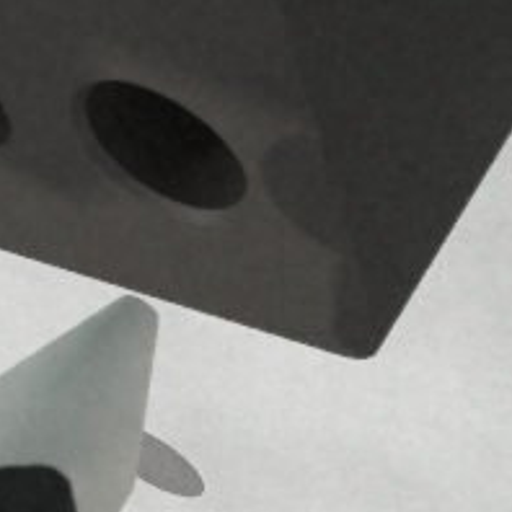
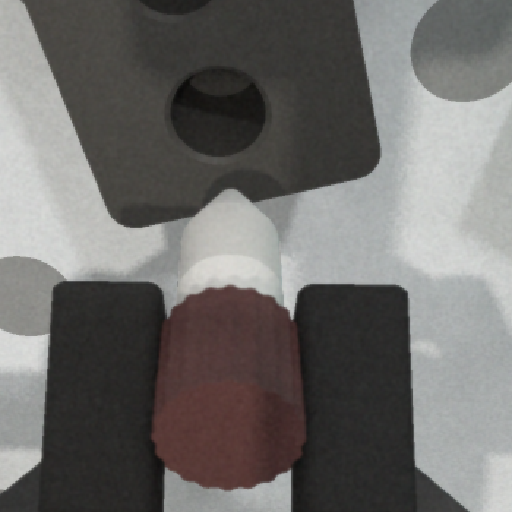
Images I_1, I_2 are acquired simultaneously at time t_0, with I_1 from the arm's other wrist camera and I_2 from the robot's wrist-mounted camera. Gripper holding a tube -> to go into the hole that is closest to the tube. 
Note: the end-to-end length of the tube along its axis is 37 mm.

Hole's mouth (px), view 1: [159, 155]
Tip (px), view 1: [139, 309]
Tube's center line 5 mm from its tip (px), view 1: [93, 381]
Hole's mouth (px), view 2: [218, 116]
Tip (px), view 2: [230, 198]
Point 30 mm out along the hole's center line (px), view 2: [212, 273]
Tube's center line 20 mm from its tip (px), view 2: [229, 312]
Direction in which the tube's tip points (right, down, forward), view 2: [0.01, -0.67, 0.74]
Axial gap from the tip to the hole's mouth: 9.8 mm
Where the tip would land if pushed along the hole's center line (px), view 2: [231, 153]
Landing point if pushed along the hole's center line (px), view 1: [228, 170]
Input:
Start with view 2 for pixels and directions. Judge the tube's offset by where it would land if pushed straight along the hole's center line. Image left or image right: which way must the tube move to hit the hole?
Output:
Image left
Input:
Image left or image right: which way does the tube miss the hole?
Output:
Image right
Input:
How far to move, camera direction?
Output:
4.5 mm toward the camera.
